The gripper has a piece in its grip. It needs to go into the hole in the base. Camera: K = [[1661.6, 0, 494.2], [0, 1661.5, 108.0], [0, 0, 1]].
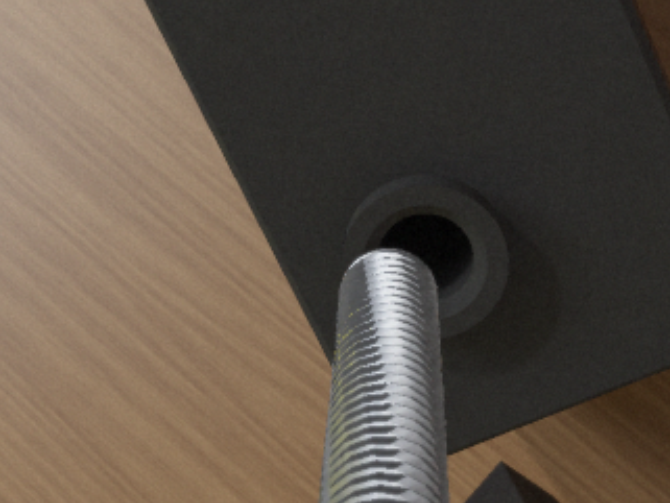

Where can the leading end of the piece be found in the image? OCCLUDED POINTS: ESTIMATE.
[388, 292]
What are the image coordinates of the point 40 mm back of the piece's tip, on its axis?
[385, 447]
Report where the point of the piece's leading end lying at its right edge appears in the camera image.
[436, 295]
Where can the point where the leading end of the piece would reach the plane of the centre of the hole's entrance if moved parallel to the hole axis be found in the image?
[394, 242]
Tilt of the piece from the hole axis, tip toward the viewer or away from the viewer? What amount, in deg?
away, 2°
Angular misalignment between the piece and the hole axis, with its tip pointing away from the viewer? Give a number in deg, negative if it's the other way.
2
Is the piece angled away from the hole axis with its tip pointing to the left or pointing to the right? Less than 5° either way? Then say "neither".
neither
